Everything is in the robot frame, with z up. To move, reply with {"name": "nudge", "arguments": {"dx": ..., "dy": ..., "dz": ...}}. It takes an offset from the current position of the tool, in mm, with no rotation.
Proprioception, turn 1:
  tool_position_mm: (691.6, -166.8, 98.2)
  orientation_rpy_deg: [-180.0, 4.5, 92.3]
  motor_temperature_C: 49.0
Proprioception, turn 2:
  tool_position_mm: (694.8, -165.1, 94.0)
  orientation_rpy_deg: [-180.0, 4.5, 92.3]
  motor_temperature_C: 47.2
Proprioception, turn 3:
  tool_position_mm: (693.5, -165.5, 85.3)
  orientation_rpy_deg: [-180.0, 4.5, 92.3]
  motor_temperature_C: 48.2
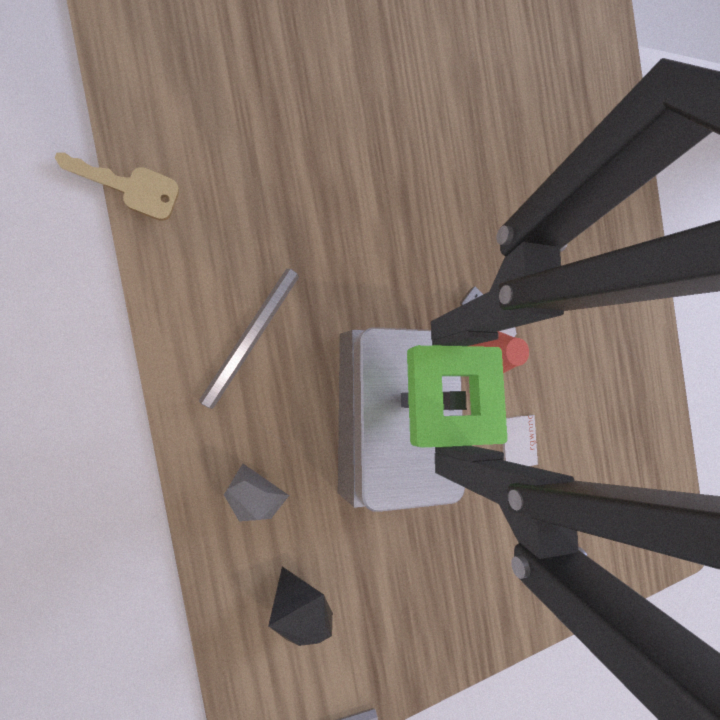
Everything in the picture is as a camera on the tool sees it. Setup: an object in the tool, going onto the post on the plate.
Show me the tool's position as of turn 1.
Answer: (691.6, -166.8, 98.2)
